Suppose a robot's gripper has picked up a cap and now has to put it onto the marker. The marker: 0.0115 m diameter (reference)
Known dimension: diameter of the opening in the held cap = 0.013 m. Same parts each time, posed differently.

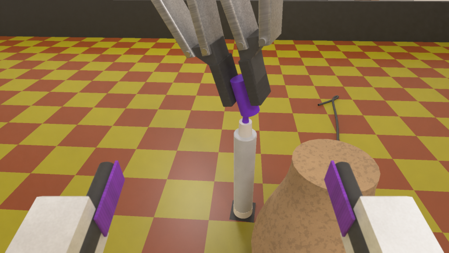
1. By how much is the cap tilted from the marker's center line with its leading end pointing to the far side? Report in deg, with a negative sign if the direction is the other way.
-6.2
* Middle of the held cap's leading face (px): (250, 112)
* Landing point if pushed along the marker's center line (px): (250, 114)

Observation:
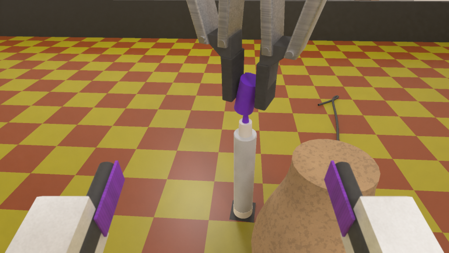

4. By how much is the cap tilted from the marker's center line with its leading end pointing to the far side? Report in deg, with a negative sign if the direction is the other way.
10.0
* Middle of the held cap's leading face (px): (243, 108)
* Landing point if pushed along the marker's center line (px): (243, 112)
